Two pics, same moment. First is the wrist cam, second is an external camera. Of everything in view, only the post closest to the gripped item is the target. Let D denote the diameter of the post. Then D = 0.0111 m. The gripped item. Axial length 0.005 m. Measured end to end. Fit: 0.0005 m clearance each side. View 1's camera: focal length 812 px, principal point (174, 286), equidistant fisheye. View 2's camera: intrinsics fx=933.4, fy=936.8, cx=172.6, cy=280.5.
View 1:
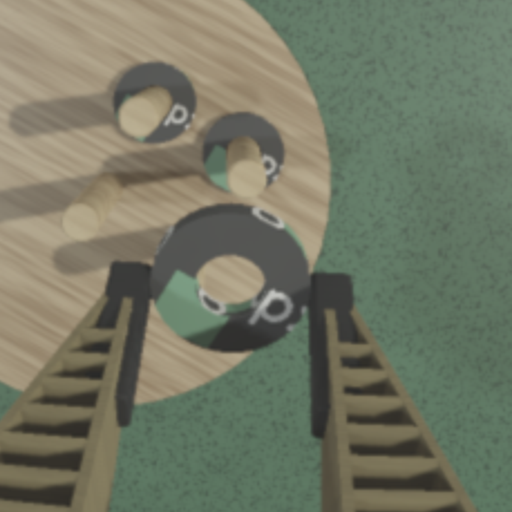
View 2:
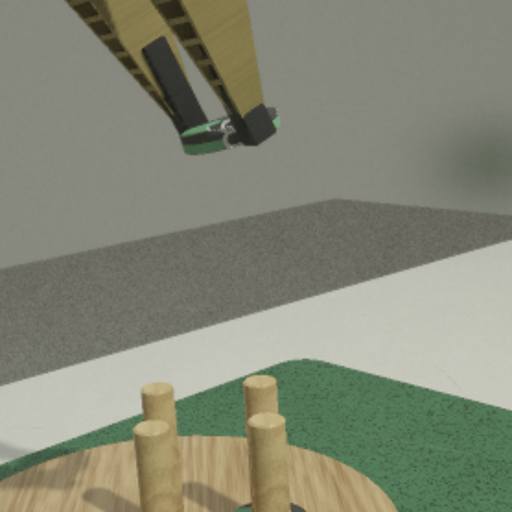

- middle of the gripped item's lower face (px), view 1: (231, 274)
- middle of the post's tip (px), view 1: (246, 179)
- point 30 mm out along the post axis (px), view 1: (249, 201)
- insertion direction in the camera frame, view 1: [0.07, -0.30, 0.95]
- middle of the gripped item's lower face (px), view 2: (232, 138)
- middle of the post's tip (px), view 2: (266, 418)
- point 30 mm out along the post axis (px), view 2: (260, 321)
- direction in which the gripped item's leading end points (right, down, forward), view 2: [0.28, 0.91, 0.29]
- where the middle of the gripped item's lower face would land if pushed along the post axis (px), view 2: (250, 416)
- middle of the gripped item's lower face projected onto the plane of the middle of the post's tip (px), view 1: (230, 188)
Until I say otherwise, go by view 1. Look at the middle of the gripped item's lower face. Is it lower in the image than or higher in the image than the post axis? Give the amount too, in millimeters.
lower, 2.6 mm
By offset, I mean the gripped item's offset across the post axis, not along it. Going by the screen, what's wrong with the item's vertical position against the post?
It's low
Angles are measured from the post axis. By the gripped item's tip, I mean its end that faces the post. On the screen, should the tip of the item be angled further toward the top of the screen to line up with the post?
No
